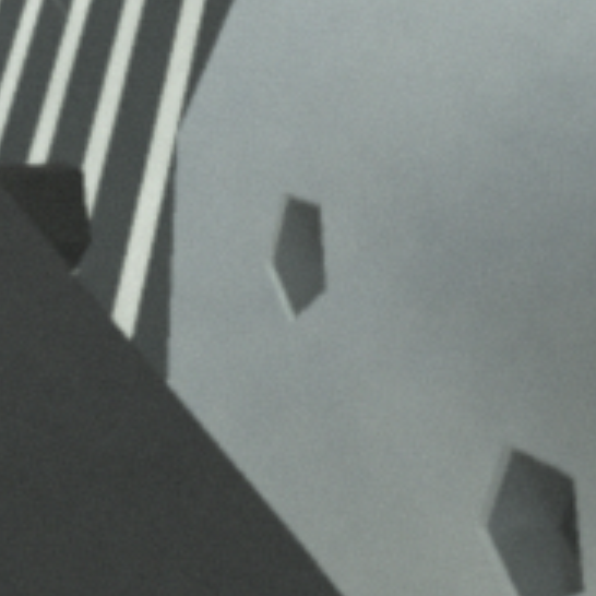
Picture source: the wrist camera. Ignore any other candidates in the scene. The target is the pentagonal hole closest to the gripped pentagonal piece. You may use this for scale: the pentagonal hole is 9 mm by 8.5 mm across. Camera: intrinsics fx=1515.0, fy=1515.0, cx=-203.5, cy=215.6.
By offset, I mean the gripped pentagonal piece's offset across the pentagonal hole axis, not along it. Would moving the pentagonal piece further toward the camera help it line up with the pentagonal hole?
Yes
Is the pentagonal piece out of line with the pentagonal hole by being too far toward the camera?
No
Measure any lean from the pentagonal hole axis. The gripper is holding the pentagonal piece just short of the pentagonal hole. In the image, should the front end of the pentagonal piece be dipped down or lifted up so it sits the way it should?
down
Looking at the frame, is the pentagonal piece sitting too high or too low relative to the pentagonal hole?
Too high
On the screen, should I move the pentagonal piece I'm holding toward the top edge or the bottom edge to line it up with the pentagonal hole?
bottom
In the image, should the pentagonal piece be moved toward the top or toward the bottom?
Bottom
